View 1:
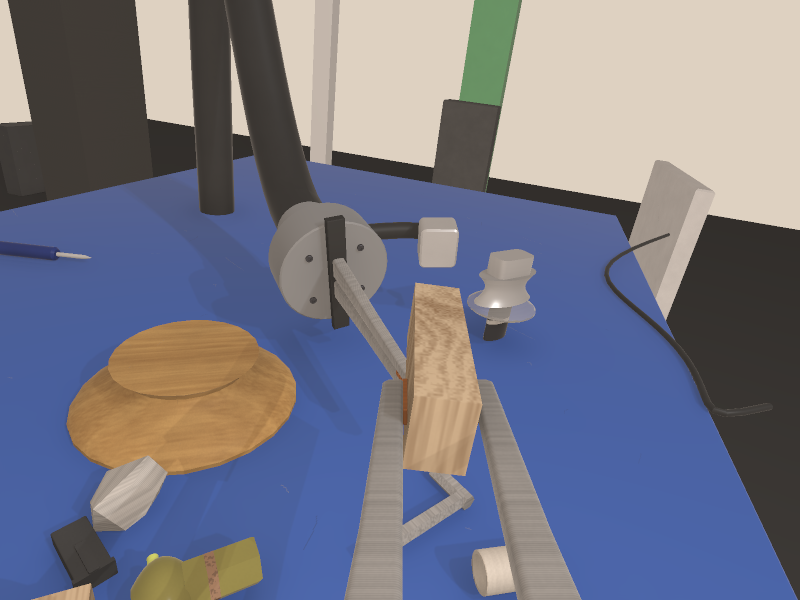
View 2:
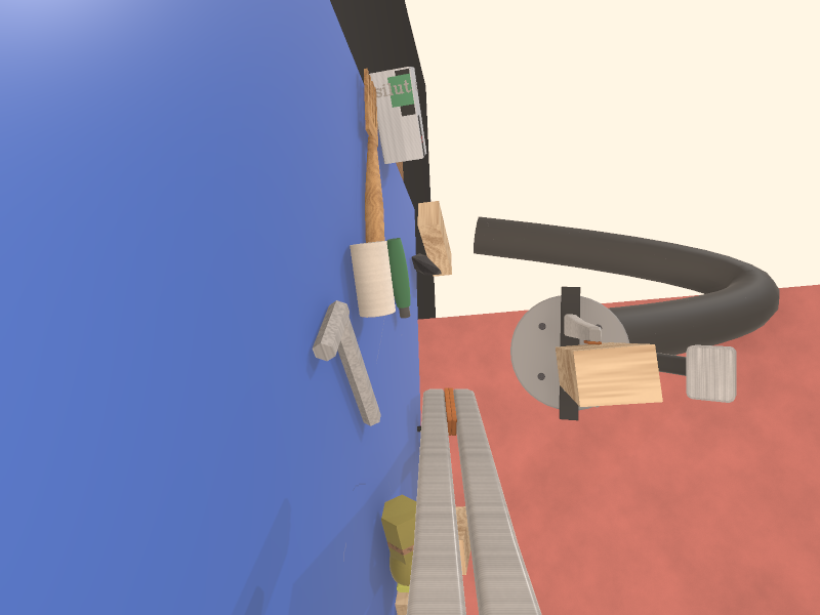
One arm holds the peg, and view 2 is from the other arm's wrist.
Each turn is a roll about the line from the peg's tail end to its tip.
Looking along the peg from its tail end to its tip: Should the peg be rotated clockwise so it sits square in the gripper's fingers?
No
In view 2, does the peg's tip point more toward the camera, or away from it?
Toward
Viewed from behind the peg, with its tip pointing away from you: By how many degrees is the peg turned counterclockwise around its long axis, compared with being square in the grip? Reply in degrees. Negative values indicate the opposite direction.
-7
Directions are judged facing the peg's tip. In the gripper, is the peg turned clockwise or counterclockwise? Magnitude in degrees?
Counterclockwise, 7 deg
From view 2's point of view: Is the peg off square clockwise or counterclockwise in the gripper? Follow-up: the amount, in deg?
Counterclockwise, 7 deg
